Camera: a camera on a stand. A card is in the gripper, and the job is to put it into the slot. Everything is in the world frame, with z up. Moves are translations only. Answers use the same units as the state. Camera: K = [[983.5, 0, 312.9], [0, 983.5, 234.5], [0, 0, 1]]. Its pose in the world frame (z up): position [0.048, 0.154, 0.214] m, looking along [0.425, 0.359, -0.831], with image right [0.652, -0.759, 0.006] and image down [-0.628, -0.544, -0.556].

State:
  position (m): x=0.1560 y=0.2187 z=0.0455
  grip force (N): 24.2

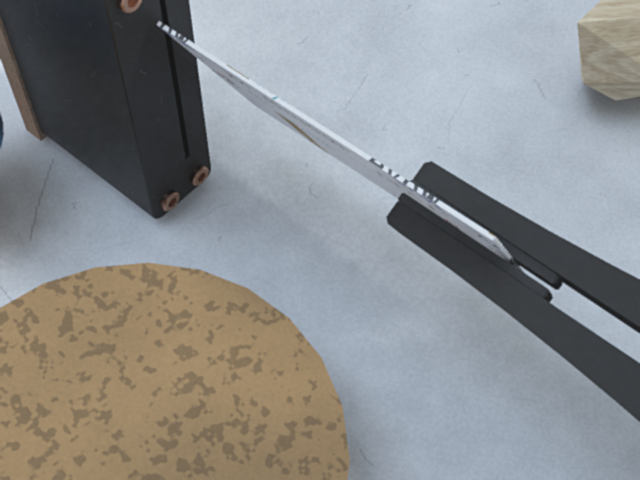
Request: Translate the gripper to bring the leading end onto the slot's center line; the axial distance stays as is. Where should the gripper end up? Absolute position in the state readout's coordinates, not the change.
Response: x=0.1466 y=0.2187 z=0.0455
